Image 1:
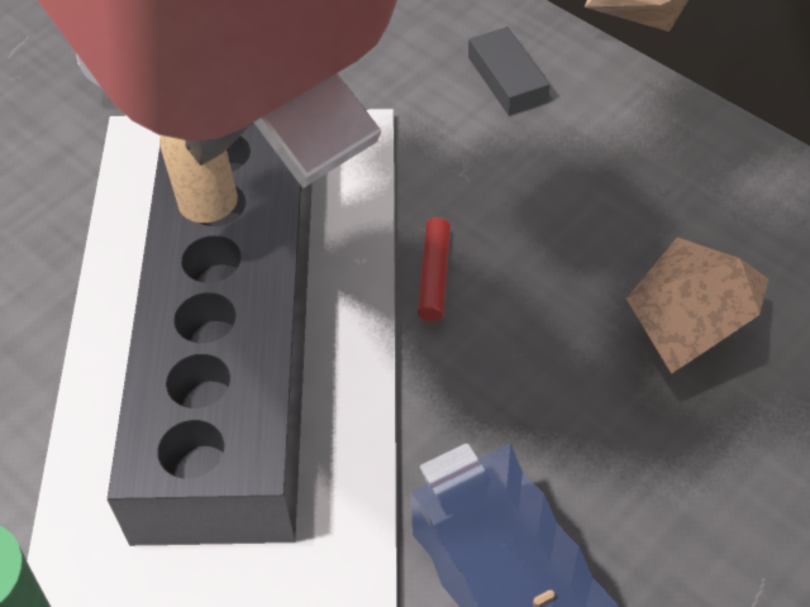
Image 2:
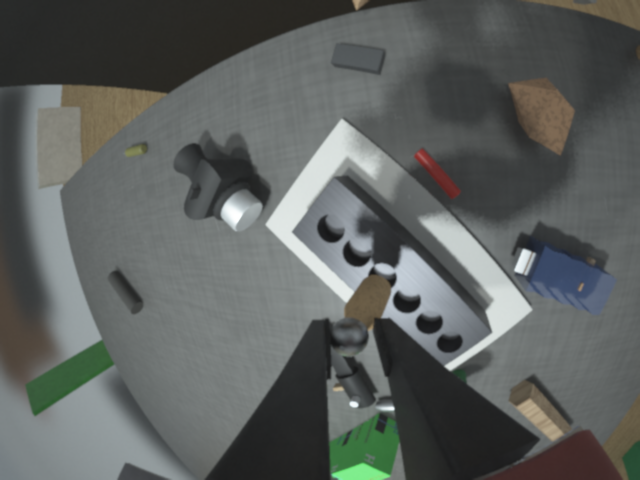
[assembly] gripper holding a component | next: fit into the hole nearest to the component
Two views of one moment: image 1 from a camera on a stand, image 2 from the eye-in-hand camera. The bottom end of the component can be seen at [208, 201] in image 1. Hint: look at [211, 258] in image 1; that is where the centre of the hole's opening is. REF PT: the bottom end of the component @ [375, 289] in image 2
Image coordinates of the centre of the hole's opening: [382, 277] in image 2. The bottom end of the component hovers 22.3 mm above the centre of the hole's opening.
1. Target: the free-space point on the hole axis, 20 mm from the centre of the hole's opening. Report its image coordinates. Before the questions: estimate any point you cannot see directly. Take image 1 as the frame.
[199, 212]
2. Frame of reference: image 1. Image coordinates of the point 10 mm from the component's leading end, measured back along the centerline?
[201, 175]
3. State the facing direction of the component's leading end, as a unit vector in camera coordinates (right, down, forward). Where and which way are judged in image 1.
[0.06, 0.61, 0.79]
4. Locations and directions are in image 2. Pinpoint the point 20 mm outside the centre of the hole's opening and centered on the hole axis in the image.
[375, 293]
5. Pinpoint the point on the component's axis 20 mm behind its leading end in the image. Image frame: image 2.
[364, 309]
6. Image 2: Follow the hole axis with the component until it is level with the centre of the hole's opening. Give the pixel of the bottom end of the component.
[383, 272]
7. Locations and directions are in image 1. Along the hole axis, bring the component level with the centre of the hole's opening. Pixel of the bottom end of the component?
[220, 253]
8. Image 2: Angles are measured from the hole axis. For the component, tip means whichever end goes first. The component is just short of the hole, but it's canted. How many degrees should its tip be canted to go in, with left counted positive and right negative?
+2.2°
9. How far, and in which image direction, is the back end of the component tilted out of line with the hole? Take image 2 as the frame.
2.2° to the left
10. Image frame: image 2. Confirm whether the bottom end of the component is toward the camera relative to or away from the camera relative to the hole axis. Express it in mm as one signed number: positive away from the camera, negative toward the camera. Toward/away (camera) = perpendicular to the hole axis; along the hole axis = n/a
-3
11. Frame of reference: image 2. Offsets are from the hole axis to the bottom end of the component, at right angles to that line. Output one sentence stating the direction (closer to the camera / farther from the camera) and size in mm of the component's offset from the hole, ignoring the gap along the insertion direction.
The component is 3 mm closer to the camera.
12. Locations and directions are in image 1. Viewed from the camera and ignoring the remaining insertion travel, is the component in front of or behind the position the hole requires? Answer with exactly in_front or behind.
behind
